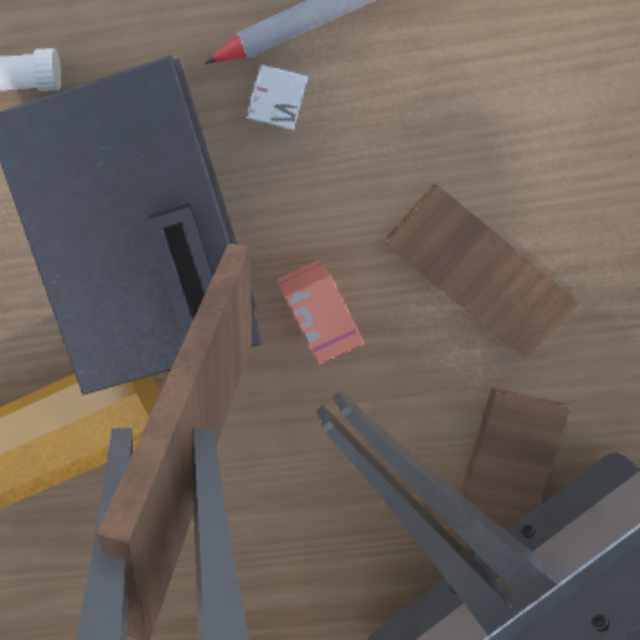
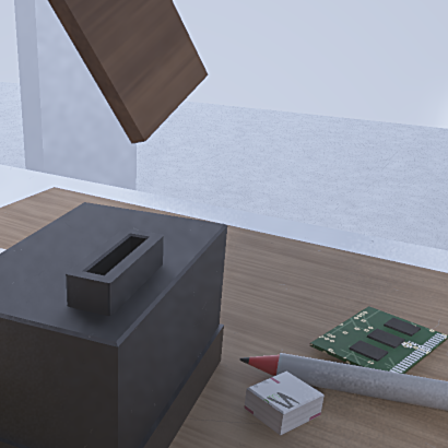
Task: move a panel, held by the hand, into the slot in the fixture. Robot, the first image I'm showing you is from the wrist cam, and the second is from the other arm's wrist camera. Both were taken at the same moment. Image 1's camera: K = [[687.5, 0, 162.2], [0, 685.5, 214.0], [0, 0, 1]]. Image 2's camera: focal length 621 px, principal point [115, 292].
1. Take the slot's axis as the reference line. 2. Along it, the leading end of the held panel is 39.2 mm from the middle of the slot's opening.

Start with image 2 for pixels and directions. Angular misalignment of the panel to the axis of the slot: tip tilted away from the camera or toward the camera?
away
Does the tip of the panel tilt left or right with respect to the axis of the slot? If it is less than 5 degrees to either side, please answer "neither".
right
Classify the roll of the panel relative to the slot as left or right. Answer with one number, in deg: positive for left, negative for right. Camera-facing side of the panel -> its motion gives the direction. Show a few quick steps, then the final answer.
Across its tip, its midline runs from [138, 143] to [201, 77]
Matched to the slot, that would run from [153, 139] to [187, 82]
So it's rolled about 18° left
So: 18
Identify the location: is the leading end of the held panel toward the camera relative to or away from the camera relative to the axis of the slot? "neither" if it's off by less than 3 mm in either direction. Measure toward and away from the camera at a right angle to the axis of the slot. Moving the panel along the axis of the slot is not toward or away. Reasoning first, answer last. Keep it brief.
Image 2: tip at [171, 108], slot at [118, 252]
Image 1: tip at [241, 294], slot at [187, 274]
Let g be the gap along the axis, d the offset away from image 2's camera, and s the offset to the right in image 2
s ≈ 12.9 mm
In image 2 it looks 34.2 mm out along the axis: 0.92 g + 0.39 d - 0.02 s = 34.2
In image 1 it looks 3.5 mm out along the axis: 0.24 g - 0.69 d - 0.69 s = 3.5
Solving: g = 39.3 mm, d = -4.3 mm
So: toward
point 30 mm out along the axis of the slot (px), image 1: [185, 304]
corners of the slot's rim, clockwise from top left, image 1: [162, 229], [181, 223], [211, 318], [193, 323]
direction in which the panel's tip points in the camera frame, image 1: [0.34, -0.54, 0.77]
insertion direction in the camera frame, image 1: [0.05, -0.15, 0.99]
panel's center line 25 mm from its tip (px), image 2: [119, 10]
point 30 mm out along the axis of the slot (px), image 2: [118, 142]
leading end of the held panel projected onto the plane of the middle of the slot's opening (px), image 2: [165, 260]
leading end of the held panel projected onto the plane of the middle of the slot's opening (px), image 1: [232, 257]
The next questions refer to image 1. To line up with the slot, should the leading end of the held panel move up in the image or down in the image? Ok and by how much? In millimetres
down, 5.1 mm
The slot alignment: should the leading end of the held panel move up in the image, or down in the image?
down
